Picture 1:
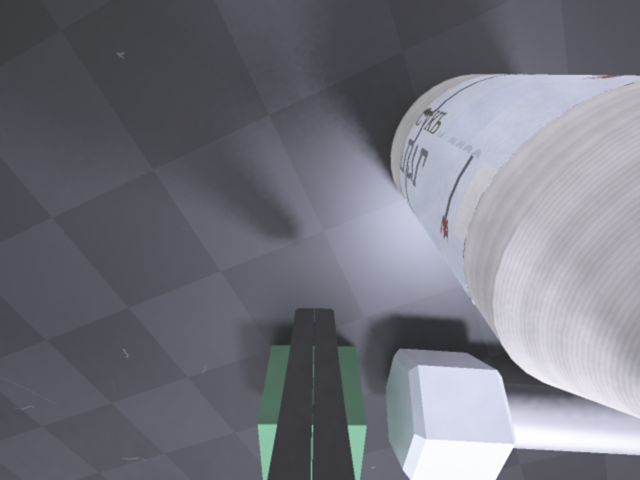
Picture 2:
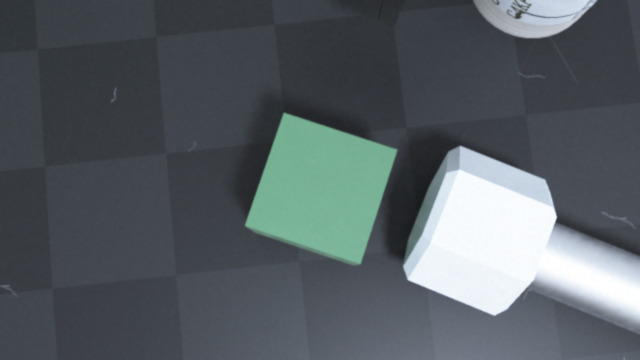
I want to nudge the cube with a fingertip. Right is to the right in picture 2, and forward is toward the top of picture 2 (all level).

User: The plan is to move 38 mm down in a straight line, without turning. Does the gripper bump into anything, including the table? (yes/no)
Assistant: yes
